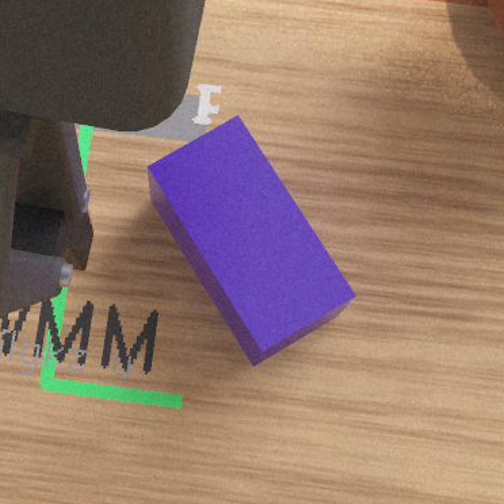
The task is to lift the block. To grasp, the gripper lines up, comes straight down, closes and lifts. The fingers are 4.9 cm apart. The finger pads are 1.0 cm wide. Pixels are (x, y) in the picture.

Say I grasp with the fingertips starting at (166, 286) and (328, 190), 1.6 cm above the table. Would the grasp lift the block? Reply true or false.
true
